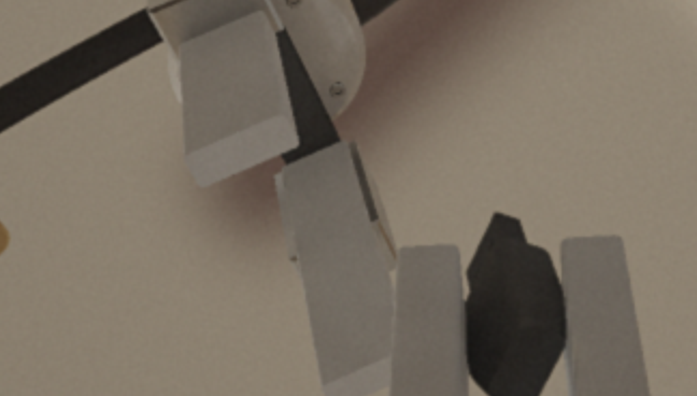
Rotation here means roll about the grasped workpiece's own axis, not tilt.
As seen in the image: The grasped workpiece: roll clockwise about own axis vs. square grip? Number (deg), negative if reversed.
27
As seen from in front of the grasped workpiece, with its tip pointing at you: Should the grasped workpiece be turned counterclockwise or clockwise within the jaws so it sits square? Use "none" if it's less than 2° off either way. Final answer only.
Clockwise
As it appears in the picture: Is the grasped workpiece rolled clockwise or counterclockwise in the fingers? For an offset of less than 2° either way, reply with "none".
Clockwise
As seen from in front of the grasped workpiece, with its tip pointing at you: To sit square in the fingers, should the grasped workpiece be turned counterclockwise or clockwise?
Clockwise
